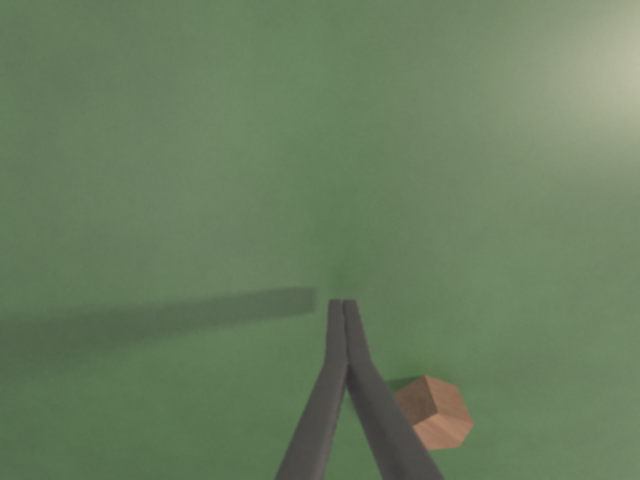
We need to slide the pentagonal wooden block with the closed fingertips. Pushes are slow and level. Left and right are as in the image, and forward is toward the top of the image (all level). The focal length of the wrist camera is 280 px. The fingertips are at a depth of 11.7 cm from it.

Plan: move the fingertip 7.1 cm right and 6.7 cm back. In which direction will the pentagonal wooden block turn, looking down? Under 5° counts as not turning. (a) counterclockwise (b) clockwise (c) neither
b
